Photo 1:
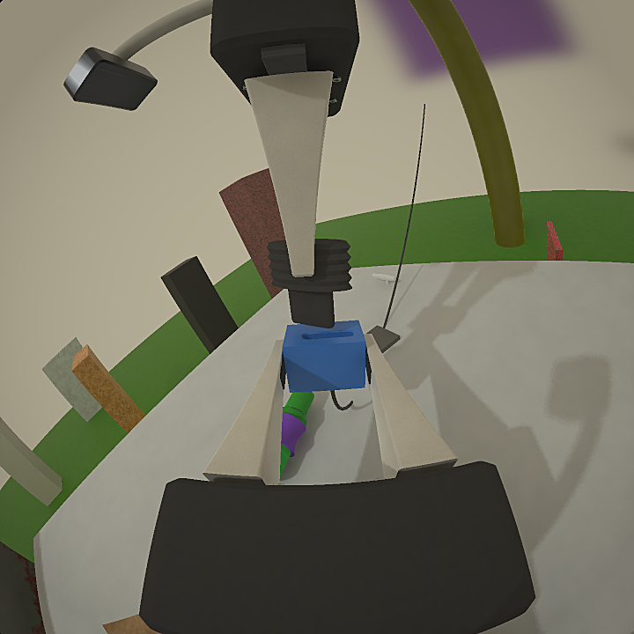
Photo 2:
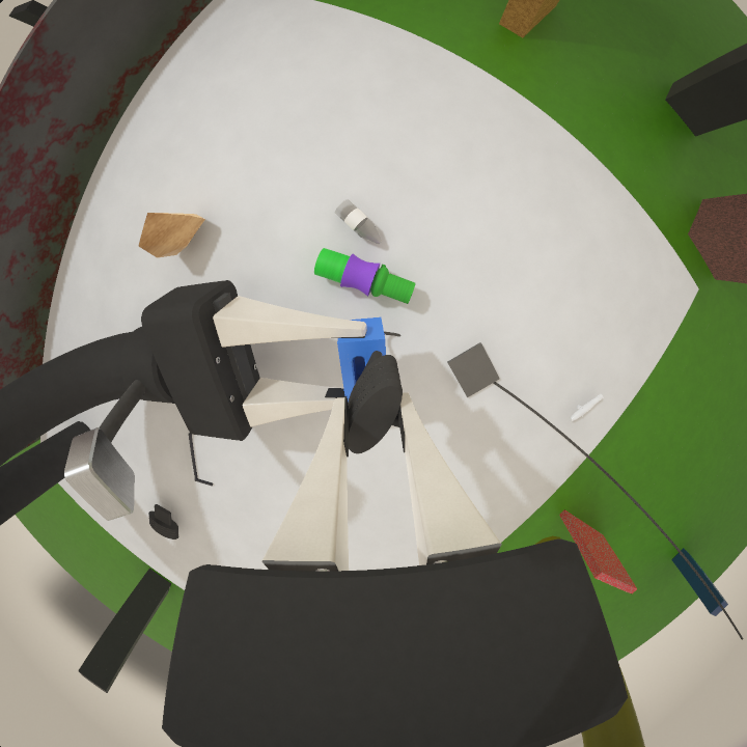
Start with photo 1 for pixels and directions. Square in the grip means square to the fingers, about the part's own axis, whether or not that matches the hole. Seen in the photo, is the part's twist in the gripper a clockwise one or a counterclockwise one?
It's a clockwise twist.

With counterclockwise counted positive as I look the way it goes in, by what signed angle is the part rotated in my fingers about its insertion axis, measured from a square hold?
-28.1°

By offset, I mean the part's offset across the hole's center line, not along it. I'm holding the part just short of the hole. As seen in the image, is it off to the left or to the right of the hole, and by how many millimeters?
To the left, 8.8 mm

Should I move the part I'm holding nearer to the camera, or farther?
I should move it nearer.

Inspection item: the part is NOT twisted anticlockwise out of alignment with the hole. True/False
True

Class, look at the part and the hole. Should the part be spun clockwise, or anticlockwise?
anticlockwise
